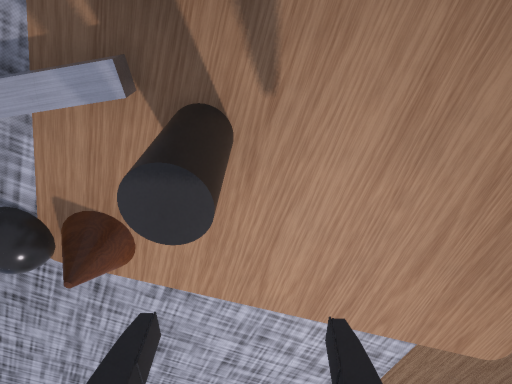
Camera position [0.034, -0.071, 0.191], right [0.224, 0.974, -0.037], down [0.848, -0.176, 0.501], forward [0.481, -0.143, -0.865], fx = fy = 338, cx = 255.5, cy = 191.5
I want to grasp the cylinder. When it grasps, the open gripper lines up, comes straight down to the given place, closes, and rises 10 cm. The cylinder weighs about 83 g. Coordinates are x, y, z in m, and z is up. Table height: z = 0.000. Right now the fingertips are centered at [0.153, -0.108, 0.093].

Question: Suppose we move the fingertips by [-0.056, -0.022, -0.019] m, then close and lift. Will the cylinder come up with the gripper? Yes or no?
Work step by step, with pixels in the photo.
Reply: Open fingertips: [74, 202] and [250, 205]
Their height above the table: 0.074 m
Way in: clear.
The fingers overlap it by 0.005 m from their tips.
Width at the pads: 0.038 m
Once gripped, the pads press on it head-on.
Weight: about 83 g
Center of mass: [187, 163], 0.002 m horizontally from the middle of where it's gripped
The pads can hold that.
Answer: Yes

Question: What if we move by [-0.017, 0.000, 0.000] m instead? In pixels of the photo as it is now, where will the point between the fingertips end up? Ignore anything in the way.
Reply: [231, 297]

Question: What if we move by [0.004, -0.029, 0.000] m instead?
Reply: [182, 339]
